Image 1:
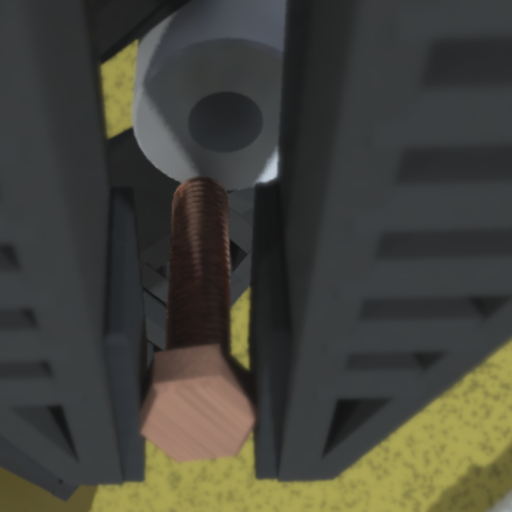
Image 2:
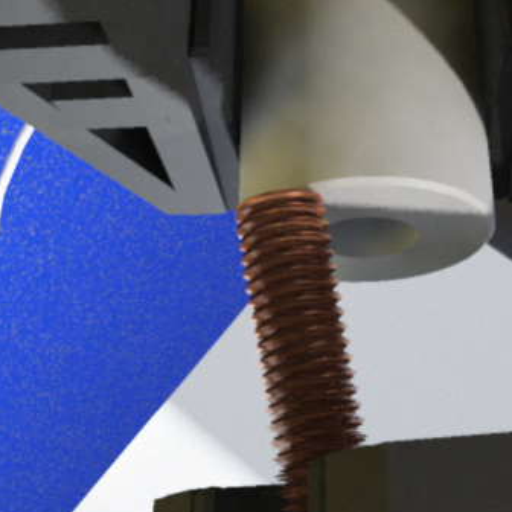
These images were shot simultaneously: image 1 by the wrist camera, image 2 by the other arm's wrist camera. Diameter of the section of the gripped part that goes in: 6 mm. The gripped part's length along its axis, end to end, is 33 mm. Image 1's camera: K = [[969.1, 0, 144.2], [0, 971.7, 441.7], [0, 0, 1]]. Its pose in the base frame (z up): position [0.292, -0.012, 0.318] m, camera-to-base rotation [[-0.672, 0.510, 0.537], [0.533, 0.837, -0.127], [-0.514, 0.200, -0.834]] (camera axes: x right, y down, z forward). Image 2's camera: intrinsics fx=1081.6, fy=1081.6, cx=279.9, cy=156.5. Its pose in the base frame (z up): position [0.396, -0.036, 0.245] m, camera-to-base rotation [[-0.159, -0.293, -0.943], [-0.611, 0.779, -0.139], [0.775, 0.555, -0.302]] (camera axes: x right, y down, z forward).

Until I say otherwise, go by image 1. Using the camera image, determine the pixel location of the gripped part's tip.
(200, 199)
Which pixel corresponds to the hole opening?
(225, 123)
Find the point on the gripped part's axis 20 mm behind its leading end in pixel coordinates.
(198, 322)
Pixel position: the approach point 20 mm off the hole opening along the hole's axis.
(225, 280)
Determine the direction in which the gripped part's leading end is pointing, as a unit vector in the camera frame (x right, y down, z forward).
[0.05, -0.73, 0.68]
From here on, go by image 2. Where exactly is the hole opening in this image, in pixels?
(366, 238)
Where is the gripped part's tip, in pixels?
(278, 203)
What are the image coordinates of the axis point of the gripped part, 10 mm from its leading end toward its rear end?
(304, 356)
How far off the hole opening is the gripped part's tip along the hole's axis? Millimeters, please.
0.7 mm
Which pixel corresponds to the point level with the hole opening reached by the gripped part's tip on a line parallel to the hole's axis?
(278, 194)
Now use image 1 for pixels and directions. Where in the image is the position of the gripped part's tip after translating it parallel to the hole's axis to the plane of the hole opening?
(200, 195)
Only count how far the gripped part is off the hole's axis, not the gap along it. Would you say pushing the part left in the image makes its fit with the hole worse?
Yes
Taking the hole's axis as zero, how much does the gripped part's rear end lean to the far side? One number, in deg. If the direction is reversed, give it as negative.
-11
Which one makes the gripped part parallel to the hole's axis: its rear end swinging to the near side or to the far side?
far side
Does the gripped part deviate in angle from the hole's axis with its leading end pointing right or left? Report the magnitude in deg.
0 deg
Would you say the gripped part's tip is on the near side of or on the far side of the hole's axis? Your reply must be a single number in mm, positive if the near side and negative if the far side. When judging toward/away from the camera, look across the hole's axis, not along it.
-9.3
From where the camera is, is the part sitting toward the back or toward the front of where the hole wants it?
back
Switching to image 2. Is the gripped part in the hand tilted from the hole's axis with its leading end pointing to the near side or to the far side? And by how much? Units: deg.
near side, 7 deg
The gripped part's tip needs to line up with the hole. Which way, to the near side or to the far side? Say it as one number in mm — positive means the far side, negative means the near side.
7.6
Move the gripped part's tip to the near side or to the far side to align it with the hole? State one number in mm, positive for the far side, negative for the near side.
7.6
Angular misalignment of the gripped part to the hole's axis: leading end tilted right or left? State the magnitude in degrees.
left, 9 deg
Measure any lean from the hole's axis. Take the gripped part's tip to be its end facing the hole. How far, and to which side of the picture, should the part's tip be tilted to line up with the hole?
9° to the right
